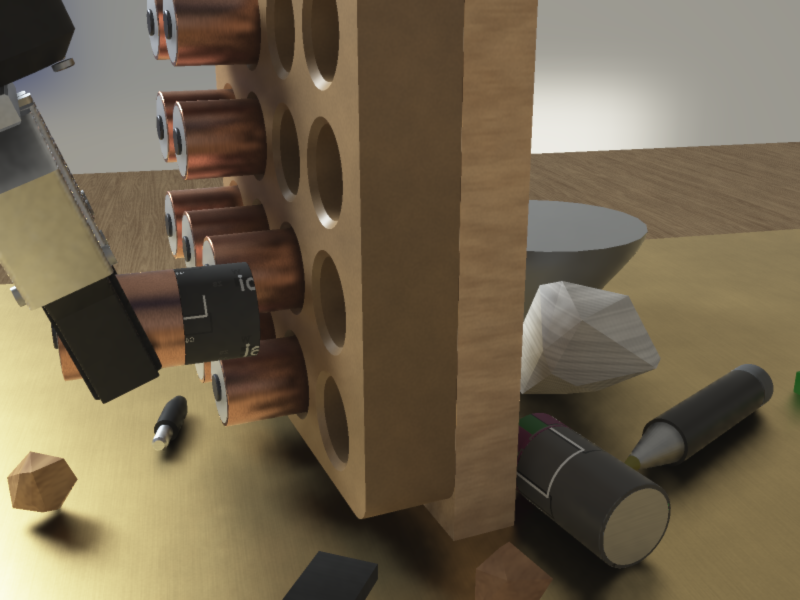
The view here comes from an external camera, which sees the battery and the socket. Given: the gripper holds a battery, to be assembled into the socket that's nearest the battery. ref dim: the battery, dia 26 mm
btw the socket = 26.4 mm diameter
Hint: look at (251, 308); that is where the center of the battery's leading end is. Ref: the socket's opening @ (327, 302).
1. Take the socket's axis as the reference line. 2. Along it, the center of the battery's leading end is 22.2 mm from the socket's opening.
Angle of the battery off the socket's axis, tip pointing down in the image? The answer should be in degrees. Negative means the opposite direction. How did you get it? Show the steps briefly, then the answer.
Tip at (251, 308)
50 mm back along its center line: (57, 331)
If it were straight, that would be at (58, 334)
The difference has a component of 3.8 px up in the image
At about 3.91 px/mm, that's 3.8 / 3.91 = 1.0 mm
Its rear end leans asin(1.0 / 50) = 1° that way, so its tip points down in the image
=> 1

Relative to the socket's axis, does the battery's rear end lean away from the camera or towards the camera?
Away

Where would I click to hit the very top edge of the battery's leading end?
(245, 261)

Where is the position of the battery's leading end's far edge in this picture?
(243, 309)

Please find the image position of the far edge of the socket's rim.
(315, 304)

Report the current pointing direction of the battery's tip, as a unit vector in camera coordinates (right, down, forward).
[0.94, -0.11, 0.33]

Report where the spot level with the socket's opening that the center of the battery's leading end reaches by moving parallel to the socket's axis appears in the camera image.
(327, 298)
